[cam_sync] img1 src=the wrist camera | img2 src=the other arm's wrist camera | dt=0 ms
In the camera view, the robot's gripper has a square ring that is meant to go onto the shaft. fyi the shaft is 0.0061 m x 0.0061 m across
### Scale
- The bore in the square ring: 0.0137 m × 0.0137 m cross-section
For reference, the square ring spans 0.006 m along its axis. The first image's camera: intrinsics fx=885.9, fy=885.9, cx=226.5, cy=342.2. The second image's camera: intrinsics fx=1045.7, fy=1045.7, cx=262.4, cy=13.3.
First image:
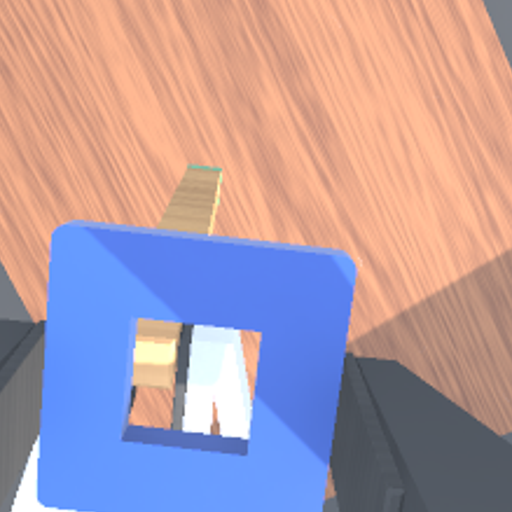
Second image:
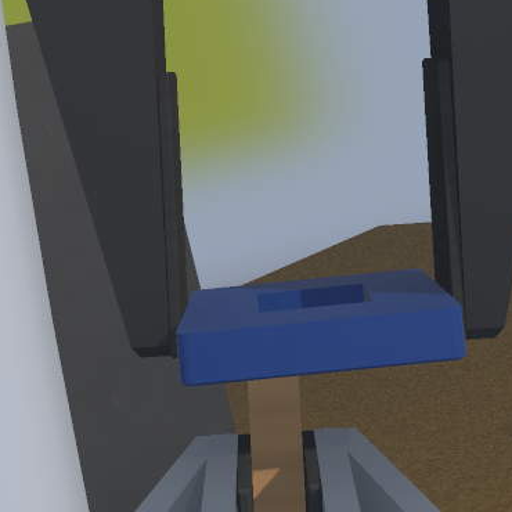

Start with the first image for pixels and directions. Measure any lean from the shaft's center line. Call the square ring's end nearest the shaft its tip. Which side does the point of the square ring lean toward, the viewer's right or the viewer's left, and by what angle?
The viewer's right, 2.9°
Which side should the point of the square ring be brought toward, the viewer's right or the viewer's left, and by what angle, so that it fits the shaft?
The viewer's left, 2.9°
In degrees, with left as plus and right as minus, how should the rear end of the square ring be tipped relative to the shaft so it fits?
-2.9°
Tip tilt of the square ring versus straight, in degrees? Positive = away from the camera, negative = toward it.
+3.5°
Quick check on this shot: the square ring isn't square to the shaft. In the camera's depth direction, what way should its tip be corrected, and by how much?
Toward the camera, 3.5°
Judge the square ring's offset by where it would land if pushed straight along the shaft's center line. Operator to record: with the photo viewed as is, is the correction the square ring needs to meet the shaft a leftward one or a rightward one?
Leftward
